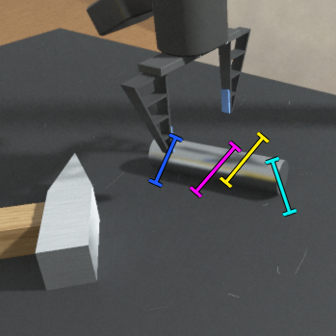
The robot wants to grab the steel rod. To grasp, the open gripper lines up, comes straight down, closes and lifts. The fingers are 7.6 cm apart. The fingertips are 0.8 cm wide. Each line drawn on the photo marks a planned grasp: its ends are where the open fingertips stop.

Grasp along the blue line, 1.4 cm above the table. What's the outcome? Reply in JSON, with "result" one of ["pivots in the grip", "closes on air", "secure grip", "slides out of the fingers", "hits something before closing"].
{"result": "pivots in the grip"}
